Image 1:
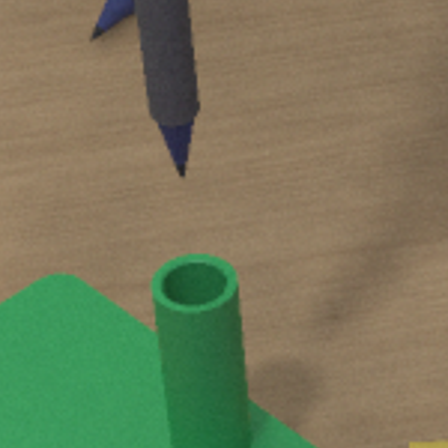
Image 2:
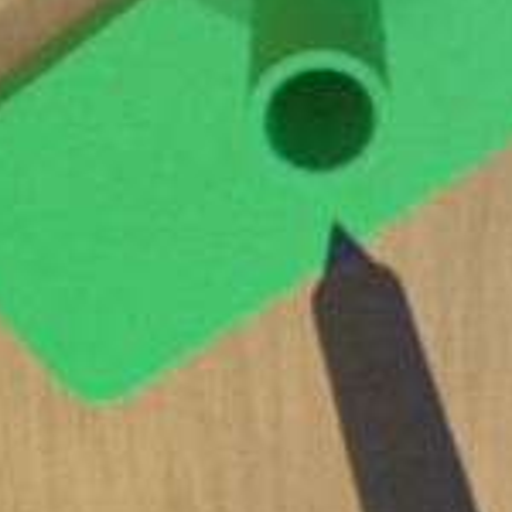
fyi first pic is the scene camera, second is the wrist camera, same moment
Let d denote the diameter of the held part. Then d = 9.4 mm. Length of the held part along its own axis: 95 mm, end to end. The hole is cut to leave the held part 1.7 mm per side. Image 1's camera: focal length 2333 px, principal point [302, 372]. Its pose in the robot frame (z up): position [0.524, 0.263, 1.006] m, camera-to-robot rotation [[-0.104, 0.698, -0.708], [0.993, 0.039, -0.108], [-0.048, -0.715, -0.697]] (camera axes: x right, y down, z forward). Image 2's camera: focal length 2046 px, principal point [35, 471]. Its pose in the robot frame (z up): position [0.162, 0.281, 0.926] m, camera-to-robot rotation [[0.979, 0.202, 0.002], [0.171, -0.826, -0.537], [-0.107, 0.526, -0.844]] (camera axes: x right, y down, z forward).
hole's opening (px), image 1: [194, 282]
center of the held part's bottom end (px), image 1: [182, 176]
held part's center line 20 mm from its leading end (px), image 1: [173, 99]
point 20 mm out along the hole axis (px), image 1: [186, 205]
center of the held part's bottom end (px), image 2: [335, 224]
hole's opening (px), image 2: [319, 121]
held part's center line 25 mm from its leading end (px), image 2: [368, 336]
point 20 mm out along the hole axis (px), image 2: [321, 191]
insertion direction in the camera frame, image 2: [0.11, -0.53, 0.84]
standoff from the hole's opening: 28.3 mm
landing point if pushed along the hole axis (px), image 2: [331, 122]
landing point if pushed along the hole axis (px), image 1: [194, 287]
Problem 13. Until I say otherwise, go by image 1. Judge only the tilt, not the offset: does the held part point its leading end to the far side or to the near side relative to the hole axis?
far side
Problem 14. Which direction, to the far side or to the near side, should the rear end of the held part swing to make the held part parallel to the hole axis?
far side
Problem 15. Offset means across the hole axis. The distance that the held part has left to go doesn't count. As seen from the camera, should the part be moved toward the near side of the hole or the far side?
far
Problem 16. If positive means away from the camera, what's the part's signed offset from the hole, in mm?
-1.4 mm
